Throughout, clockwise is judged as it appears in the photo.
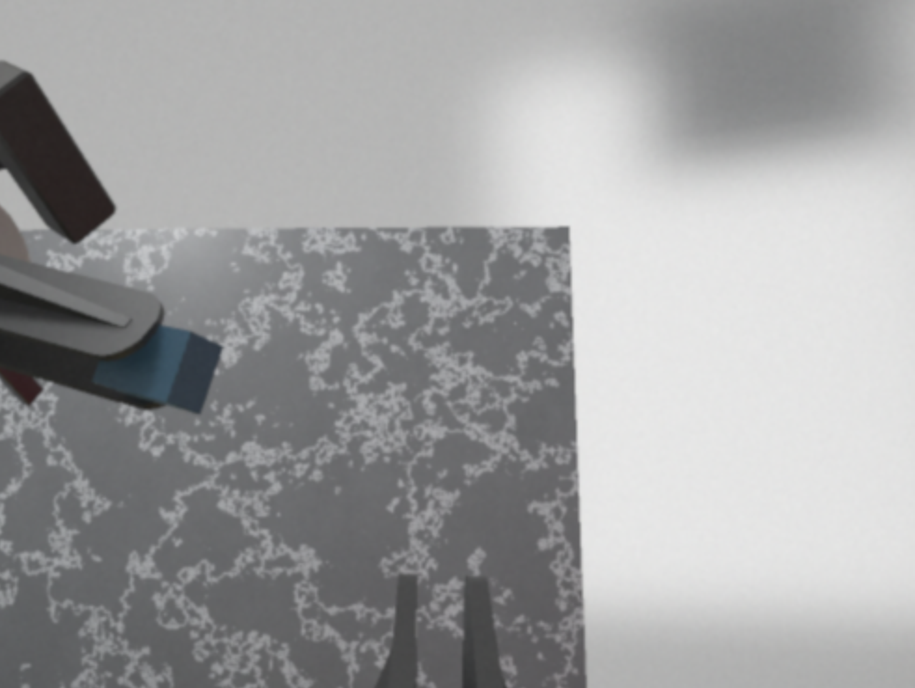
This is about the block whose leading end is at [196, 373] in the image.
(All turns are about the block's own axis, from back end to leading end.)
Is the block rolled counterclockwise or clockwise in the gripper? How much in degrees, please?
Counterclockwise, 24°

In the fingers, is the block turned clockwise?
No
